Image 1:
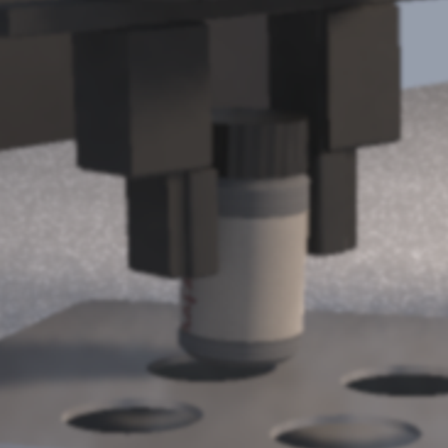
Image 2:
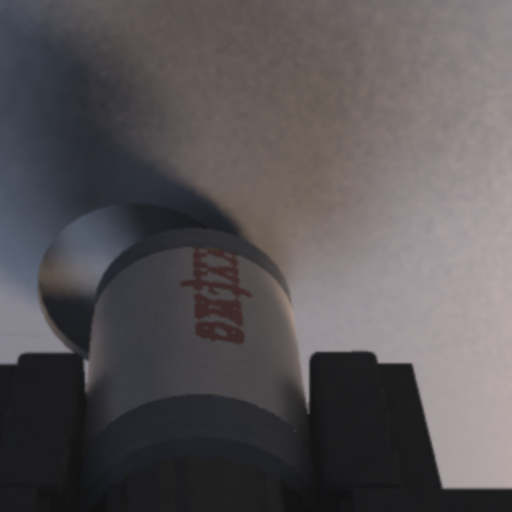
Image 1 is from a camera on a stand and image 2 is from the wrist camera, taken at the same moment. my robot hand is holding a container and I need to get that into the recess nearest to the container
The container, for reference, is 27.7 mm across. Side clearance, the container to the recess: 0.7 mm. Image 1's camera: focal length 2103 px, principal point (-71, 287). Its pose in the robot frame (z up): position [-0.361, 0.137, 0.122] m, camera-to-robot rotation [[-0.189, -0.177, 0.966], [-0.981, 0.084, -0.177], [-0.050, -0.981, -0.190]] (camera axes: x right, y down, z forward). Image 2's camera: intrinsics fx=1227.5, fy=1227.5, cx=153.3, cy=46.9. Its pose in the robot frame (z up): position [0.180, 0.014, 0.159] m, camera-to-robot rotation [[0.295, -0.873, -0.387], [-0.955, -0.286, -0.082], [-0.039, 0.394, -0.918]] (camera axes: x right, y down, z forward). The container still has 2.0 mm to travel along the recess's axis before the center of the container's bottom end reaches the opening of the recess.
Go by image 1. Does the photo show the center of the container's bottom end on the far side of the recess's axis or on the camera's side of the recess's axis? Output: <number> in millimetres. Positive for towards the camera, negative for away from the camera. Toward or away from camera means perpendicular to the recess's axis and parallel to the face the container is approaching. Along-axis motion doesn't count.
-5
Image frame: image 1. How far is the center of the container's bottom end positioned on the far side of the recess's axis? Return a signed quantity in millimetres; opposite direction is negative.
5
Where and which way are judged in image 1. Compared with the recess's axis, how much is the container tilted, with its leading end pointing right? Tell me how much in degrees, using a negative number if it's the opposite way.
-3
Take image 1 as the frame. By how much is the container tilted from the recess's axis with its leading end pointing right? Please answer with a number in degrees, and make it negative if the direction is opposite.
-3
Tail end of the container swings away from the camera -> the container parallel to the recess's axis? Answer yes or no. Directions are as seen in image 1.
Yes
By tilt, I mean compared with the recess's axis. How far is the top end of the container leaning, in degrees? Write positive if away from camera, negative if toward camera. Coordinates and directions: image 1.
-2°
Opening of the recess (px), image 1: (211, 366)
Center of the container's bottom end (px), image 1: (238, 353)
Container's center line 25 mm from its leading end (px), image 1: (243, 245)
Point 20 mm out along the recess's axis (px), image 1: (208, 280)
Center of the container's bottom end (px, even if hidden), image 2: (192, 300)
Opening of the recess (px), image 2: (138, 291)
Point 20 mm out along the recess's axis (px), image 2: (130, 381)
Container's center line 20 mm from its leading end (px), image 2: (195, 400)
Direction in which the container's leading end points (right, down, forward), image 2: [0.01, -0.45, 0.89]
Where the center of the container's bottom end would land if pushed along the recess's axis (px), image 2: (192, 292)
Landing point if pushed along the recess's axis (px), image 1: (238, 361)
